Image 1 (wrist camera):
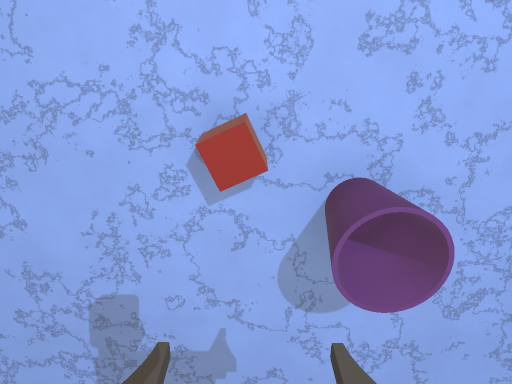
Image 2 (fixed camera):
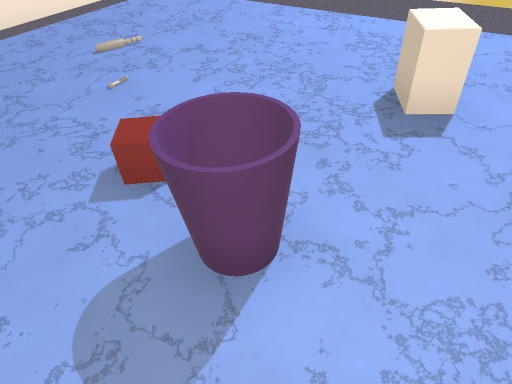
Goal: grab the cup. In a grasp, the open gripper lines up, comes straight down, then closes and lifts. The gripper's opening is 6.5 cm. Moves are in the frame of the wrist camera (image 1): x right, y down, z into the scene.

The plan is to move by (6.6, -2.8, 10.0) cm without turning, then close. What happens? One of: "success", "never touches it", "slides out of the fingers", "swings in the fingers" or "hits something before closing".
success

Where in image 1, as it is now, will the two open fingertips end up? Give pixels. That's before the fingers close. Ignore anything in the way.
(301, 245) and (397, 245)

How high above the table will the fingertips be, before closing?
7.7 cm

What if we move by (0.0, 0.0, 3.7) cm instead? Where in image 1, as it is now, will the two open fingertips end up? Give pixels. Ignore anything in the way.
(186, 318) and (316, 319)

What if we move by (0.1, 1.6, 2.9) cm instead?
(186, 355) and (320, 356)

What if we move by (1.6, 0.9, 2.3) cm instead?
(215, 347) and (355, 348)

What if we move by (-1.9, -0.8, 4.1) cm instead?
(151, 299) and (277, 299)

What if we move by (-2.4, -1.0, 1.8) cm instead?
(126, 310) and (269, 311)

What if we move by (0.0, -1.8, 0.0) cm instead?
(170, 304) and (330, 305)
